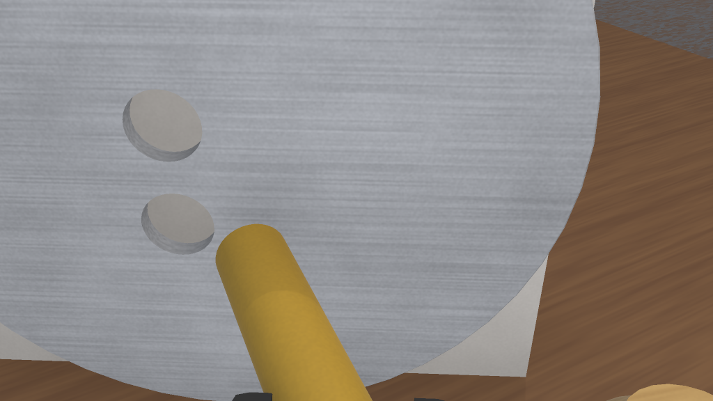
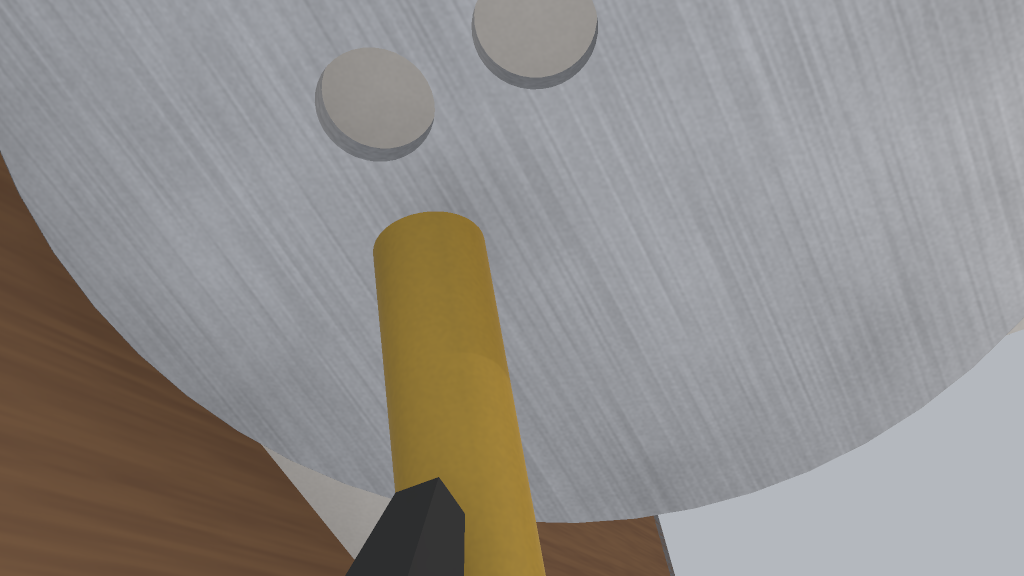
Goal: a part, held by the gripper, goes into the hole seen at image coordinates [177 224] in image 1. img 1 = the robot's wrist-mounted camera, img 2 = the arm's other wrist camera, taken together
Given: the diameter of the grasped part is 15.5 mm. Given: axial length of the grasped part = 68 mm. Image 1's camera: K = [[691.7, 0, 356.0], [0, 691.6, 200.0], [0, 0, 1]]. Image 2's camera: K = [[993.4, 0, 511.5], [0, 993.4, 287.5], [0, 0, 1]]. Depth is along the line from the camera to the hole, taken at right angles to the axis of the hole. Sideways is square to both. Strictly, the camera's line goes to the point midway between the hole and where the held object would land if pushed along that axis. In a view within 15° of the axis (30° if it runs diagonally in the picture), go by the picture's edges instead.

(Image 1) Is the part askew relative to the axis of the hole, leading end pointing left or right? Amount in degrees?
21.9° left
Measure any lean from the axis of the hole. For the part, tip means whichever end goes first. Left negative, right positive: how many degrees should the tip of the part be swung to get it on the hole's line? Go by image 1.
21.9°
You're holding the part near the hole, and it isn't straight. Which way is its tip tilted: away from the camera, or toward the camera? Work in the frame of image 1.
away
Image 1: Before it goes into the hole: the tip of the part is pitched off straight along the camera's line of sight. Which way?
Away from the lens
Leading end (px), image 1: [251, 255]
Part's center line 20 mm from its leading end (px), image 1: [277, 311]
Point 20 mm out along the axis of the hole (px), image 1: [151, 279]
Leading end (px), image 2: [429, 249]
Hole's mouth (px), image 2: [374, 106]
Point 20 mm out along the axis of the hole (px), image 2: [348, 167]
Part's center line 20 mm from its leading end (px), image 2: [446, 370]
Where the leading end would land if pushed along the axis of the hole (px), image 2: [437, 215]
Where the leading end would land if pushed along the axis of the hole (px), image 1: [259, 228]
